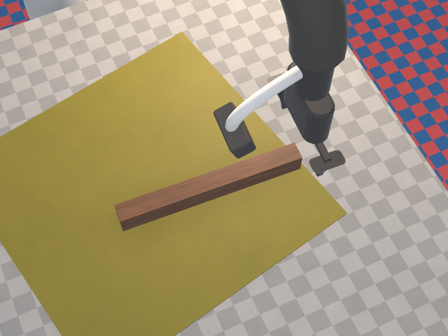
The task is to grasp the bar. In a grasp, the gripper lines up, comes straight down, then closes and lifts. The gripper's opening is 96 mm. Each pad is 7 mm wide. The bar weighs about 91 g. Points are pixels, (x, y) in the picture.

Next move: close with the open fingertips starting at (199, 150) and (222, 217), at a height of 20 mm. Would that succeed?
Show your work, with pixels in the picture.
Way in: clear.
The fingers overlap it by 8 mm from their tips.
Width at the pads: 23 mm
Once gripped, the pads press on it head-on.
Weight: about 91 g
Center of mass: (209, 186), 1 mm horizontally from the middle of where it's gripped
The pads can hold that.
Answer: Yes.
